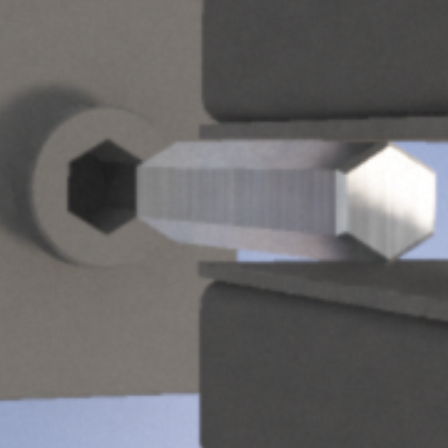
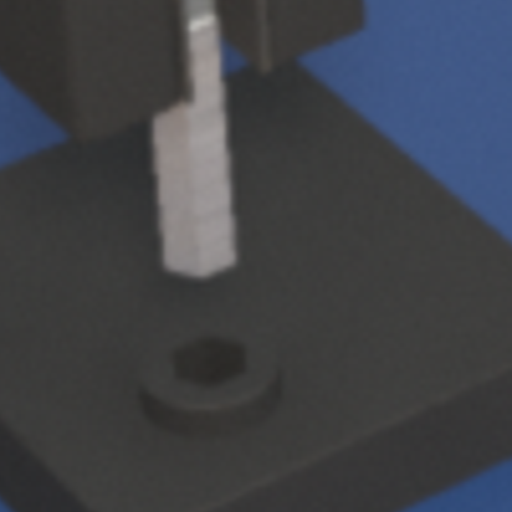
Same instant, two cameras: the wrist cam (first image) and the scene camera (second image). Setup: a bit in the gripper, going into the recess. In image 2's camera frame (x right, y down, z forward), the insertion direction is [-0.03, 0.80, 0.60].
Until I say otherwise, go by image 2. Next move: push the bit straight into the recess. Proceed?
Yes. It's lined up and straight, so slide it straight in.

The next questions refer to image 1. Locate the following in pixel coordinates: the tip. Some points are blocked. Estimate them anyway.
(174, 191)

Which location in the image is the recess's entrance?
(107, 187)

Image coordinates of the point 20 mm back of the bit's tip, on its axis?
(279, 197)

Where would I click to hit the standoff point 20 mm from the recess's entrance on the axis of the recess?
(192, 192)

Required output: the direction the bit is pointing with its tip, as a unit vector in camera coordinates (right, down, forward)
[-0.26, 0.01, 0.96]

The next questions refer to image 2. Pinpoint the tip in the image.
(199, 257)

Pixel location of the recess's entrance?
(209, 361)

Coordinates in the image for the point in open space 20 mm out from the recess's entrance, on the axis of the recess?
(197, 230)

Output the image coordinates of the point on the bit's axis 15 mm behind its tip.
(191, 155)

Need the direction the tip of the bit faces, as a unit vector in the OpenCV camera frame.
[-0.04, 0.80, 0.60]

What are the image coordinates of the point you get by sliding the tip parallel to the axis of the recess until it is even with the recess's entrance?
(208, 361)

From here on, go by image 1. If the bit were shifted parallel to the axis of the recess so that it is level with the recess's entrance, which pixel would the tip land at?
(107, 187)

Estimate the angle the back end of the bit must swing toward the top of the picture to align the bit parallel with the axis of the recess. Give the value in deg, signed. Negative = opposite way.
-0.3
